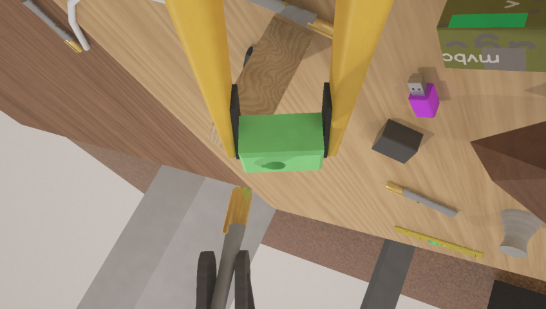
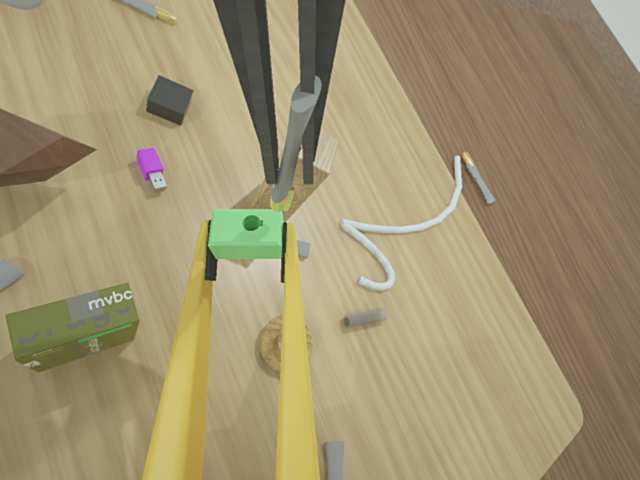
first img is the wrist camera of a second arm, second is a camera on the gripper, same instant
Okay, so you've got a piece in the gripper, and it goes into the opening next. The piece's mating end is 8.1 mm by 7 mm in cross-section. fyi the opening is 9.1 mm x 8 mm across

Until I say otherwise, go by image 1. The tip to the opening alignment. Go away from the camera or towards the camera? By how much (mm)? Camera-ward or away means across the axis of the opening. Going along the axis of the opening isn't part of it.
towards, 4.9 mm

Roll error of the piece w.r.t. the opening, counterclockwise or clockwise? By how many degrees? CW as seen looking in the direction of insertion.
clockwise, 23.2 deg

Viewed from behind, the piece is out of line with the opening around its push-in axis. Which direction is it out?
Clockwise

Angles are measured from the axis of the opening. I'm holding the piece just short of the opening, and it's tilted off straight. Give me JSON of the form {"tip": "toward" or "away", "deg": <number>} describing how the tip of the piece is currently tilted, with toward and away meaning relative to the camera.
{"tip": "away", "deg": 2.2}

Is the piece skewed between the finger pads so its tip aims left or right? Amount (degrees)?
right, 11.4 deg

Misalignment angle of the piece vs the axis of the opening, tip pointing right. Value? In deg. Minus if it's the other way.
11.6

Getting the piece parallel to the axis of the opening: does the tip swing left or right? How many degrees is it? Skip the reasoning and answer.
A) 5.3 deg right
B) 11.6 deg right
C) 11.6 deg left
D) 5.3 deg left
C

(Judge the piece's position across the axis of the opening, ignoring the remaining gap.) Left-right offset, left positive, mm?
11.5 mm

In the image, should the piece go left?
No
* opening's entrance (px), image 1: (275, 165)
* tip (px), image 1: (244, 189)
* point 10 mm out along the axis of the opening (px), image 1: (275, 191)
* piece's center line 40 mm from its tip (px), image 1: (219, 298)
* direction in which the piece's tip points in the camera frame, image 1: [0.18, -0.89, 0.42]
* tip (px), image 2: (277, 206)
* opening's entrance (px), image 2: (251, 222)
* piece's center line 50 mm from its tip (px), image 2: (296, 130)
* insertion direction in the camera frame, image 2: [0.01, 0.43, 0.90]
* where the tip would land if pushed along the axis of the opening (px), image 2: (279, 214)
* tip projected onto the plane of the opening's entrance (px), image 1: (244, 170)

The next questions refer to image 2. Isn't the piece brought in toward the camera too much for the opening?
No

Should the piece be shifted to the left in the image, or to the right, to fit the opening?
It should be shifted to the left.
